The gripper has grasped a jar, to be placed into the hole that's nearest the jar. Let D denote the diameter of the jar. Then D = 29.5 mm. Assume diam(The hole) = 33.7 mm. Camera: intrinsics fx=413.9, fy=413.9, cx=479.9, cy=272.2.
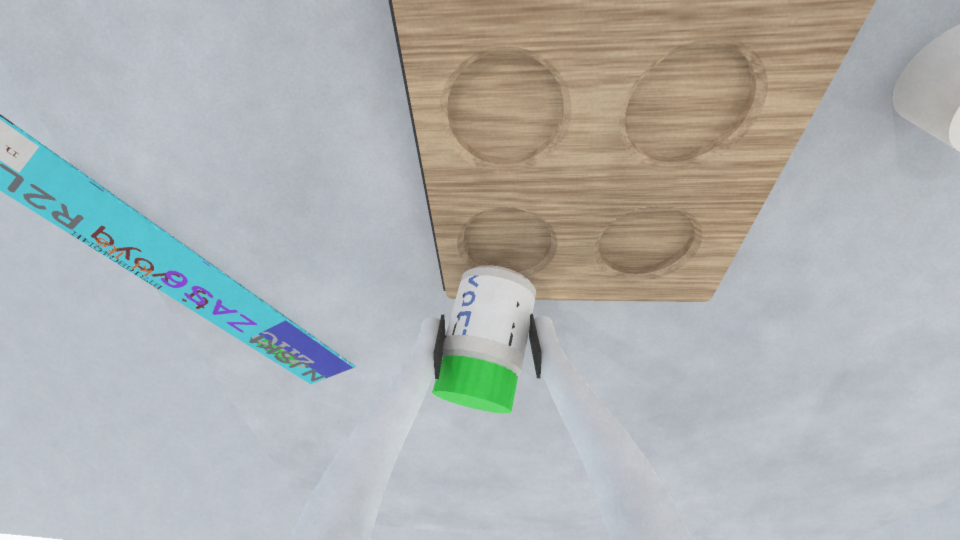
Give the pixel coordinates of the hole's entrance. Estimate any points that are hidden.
(506, 246)
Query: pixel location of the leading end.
(499, 281)
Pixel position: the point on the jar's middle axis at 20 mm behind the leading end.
(488, 329)
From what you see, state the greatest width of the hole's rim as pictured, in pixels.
89
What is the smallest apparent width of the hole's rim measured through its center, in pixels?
65
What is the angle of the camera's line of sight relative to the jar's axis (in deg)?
65
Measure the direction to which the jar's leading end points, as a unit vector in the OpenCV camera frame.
[0.23, -0.88, 0.42]
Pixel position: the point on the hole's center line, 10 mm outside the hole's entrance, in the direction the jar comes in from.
(506, 265)
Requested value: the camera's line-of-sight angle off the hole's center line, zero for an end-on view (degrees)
44
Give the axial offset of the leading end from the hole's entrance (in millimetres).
5.6
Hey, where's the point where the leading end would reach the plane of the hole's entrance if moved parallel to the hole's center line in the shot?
(500, 270)
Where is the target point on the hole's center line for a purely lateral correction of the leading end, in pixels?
(506, 257)
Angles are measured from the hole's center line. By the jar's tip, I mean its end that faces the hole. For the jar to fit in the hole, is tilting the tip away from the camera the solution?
Yes
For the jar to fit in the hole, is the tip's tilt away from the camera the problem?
No
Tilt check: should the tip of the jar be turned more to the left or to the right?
left
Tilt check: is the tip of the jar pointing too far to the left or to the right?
right
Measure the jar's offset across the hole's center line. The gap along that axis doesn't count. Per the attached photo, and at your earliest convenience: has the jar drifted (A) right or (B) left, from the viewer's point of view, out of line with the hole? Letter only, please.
B
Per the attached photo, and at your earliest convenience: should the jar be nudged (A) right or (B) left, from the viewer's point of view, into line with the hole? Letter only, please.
A
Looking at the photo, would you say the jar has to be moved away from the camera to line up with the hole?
No
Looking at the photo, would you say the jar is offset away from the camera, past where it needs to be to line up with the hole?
Yes
